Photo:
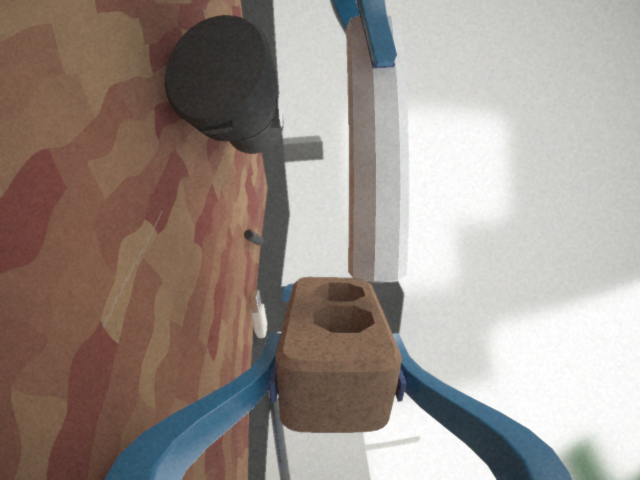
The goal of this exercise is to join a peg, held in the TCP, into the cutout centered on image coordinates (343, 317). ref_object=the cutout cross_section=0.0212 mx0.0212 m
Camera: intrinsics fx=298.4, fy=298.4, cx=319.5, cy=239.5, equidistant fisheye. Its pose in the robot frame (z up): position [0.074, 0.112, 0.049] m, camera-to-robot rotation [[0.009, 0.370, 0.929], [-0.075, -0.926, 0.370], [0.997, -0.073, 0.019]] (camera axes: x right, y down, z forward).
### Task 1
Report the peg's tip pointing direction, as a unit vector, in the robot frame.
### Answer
[0.48, -0.87, -0.07]

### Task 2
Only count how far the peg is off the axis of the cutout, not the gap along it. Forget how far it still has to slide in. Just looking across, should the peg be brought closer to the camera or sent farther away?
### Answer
closer

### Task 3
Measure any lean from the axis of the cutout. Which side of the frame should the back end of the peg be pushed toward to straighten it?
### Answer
Right

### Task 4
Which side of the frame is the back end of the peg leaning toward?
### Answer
Left

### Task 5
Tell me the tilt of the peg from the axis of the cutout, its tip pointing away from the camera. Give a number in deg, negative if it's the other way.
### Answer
-5

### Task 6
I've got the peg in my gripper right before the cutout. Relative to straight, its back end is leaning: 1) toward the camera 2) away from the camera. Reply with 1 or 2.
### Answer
2

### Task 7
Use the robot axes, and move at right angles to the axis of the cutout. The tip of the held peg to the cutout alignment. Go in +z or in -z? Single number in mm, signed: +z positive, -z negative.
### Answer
-13

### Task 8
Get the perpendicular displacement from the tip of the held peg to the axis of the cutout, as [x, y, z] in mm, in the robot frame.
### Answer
[-9.0, -4.7, -13.2]

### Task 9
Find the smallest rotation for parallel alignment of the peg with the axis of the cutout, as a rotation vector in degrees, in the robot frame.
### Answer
[1, 0, 5]

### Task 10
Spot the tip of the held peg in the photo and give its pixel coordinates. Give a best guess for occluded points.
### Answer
(377,275)

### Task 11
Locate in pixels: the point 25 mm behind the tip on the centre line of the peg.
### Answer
(378,208)

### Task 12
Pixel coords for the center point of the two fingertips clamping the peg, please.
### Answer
(378,79)

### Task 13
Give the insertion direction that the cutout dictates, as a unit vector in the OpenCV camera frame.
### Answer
[-0.02, 0.98, 0.22]

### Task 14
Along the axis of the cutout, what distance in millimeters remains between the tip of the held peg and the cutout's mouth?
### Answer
12 mm

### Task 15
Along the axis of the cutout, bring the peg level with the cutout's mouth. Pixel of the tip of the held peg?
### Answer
(374,305)
